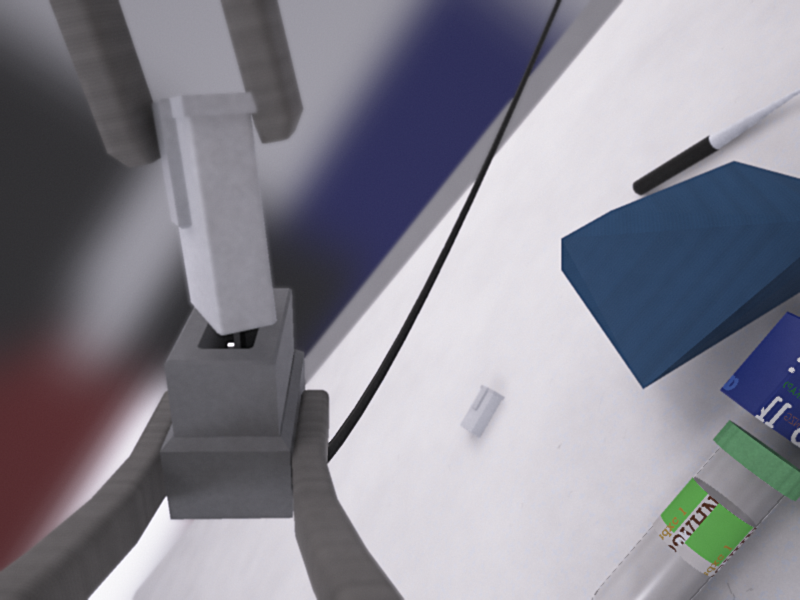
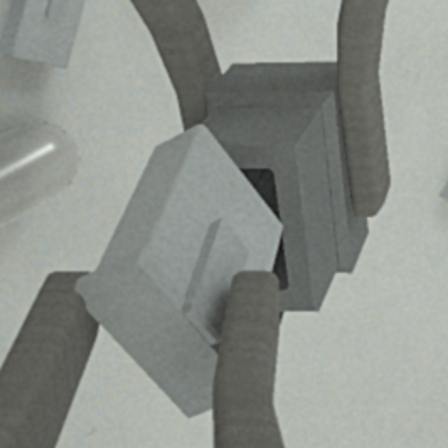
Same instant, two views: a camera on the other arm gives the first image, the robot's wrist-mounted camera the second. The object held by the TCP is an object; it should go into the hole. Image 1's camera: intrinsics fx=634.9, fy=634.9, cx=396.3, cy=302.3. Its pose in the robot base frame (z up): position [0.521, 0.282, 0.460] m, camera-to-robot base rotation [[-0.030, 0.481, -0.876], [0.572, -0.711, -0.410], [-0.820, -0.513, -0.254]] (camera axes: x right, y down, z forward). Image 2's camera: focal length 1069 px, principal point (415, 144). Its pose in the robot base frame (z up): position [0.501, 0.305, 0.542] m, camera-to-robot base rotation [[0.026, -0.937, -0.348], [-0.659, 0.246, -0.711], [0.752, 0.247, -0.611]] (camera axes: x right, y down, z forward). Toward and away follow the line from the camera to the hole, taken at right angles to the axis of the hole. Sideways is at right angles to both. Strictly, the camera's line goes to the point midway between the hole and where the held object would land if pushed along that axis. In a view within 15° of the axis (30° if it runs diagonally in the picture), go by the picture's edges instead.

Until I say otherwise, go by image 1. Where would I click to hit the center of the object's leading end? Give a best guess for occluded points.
(231, 312)

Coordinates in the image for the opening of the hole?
(235, 319)

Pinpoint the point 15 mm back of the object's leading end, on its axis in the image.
(213, 188)

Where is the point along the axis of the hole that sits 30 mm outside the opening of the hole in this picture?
(217, 88)

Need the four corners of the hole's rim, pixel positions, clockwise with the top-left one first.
(220, 294), (268, 295), (252, 349), (196, 348)

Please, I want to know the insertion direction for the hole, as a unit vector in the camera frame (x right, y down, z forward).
[-0.04, 0.90, 0.43]

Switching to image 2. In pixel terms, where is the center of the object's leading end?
(220, 187)

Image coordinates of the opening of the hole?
(252, 230)

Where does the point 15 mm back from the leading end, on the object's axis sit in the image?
(189, 274)

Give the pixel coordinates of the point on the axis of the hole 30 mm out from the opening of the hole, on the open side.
(157, 385)

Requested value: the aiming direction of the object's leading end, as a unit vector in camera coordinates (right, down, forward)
[0.05, -0.52, 0.85]

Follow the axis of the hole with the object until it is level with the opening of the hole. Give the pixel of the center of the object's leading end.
(234, 168)

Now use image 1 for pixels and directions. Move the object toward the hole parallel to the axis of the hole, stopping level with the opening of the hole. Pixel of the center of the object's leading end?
(234, 348)

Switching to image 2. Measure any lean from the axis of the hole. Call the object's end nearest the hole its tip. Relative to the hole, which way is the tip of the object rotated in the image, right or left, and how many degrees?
Left, 9 degrees

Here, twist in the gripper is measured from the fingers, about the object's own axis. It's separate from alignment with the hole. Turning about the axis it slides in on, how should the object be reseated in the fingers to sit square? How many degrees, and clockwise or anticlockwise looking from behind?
33 degrees clockwise

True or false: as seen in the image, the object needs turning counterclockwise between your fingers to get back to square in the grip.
False

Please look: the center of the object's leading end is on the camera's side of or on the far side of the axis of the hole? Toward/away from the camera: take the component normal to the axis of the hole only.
Camera's side

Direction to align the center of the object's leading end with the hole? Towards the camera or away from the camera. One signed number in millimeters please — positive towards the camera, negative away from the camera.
-6

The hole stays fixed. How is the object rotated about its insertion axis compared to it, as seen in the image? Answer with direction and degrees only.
counterclockwise 25 degrees

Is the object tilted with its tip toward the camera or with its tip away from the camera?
It's tilted 4° with its tip toward the camera.

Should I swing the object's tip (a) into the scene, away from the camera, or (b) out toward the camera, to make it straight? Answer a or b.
a
